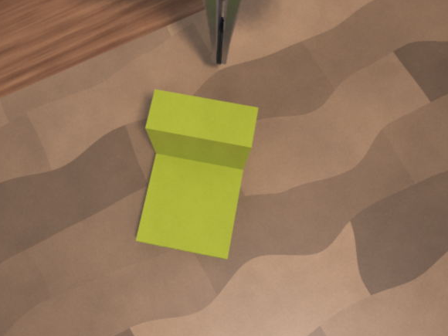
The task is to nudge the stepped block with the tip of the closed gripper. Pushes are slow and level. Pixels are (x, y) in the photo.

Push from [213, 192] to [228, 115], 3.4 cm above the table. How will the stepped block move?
It slides, and turns counterclockwise by about 35° (seen from above).
